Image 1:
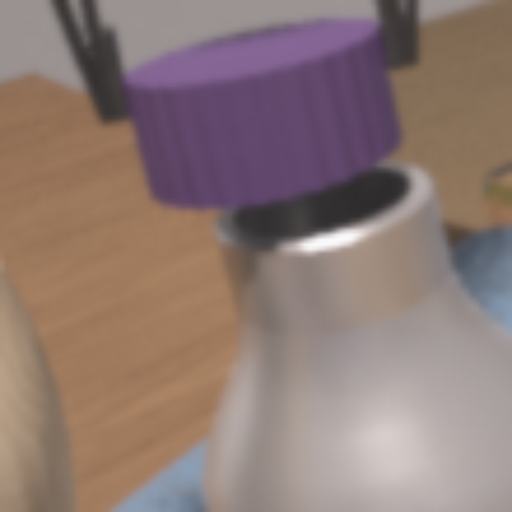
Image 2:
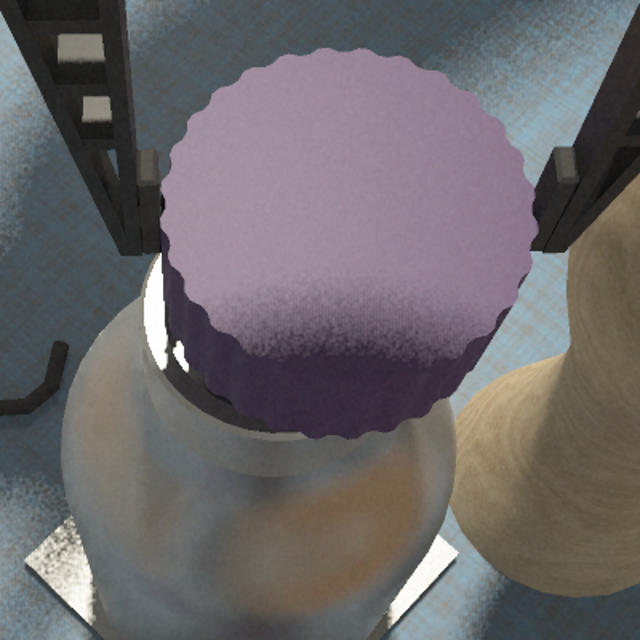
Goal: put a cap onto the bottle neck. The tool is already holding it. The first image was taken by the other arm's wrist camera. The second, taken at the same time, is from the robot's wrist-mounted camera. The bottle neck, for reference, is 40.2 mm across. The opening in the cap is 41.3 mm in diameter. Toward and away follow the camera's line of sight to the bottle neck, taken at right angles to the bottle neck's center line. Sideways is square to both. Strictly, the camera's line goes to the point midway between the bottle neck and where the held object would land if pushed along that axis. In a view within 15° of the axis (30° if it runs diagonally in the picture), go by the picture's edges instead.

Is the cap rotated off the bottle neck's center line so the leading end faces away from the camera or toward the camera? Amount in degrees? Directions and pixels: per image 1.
Toward, 2°

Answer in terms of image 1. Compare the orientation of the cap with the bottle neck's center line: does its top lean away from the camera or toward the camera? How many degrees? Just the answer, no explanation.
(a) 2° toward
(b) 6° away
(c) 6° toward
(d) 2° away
d

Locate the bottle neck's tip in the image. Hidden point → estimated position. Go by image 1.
(322, 199)

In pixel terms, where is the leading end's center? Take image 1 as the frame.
(275, 163)

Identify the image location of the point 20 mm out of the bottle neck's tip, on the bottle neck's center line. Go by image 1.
(298, 90)

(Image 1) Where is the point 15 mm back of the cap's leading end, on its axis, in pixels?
(256, 79)

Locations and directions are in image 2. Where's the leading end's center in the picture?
(328, 282)

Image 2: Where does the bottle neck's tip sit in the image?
(277, 309)

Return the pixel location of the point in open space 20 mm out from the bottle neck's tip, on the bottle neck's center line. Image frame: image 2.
(287, 236)

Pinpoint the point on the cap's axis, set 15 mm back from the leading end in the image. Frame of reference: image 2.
(343, 228)

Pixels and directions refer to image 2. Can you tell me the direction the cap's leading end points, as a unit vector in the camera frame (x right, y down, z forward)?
[-0.01, 0.30, 0.96]

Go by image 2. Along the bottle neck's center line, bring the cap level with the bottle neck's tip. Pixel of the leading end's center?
(322, 310)

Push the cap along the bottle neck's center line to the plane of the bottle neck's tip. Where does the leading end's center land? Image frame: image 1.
(286, 207)

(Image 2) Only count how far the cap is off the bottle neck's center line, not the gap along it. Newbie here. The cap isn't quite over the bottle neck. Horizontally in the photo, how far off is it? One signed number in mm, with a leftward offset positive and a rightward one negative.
-6.5 mm

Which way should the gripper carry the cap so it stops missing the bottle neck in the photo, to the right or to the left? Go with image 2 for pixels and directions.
It should carry it to the left.
